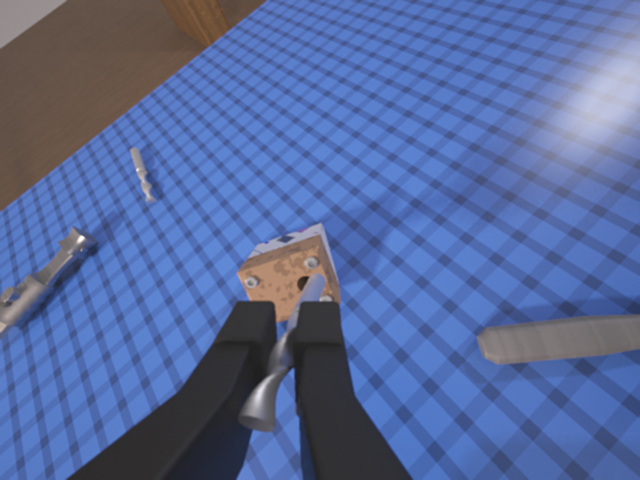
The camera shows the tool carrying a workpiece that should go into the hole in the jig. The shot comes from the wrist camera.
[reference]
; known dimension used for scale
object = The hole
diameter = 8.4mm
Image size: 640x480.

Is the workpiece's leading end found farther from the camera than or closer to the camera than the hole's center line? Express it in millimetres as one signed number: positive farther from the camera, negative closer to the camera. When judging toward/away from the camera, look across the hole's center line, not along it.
-6.2
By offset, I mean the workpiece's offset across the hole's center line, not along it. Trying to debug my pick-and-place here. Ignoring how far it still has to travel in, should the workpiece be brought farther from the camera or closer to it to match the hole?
Farther
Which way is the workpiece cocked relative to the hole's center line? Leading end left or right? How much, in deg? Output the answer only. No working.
Right, 8°
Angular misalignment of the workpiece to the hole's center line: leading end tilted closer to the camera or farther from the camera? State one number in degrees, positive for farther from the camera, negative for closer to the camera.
2
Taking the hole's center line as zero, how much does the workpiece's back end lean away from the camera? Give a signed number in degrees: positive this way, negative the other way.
-2
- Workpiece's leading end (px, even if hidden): (317, 280)
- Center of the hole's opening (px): (306, 284)
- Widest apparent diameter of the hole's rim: 19 px
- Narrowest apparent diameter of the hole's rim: 17 px
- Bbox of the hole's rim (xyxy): [296, 275, 315, 292]
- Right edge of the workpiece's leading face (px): (324, 281)
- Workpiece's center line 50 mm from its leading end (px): (282, 361)
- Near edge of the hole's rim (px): (307, 275)
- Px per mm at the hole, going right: 2.2
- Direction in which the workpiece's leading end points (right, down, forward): [0.17, -0.26, 0.95]
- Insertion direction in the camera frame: [0.03, -0.32, 0.95]
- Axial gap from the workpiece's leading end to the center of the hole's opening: 7.4 mm
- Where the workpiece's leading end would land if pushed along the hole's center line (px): (318, 273)
